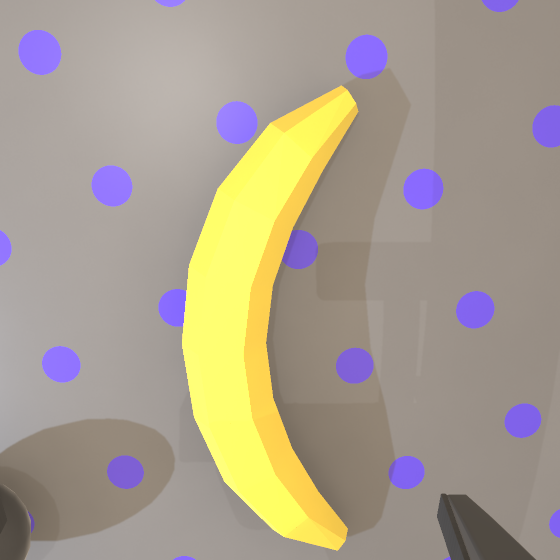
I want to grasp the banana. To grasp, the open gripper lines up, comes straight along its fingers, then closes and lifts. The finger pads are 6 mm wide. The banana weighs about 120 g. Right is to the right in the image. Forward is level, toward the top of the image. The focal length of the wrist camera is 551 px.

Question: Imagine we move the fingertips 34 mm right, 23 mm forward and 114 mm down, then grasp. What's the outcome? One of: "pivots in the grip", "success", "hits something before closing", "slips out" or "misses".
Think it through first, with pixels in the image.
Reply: Open fingertips: (223, 284) and (442, 283)
Their height above the table: 21 mm
Way in: a finger hits the banana at (221, 303).
Answer: hits something before closing

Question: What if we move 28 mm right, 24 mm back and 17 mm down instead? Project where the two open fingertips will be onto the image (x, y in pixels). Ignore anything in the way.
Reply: (165, 555) and (527, 551)

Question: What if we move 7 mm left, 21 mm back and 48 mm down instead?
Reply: (66, 475) and (364, 473)
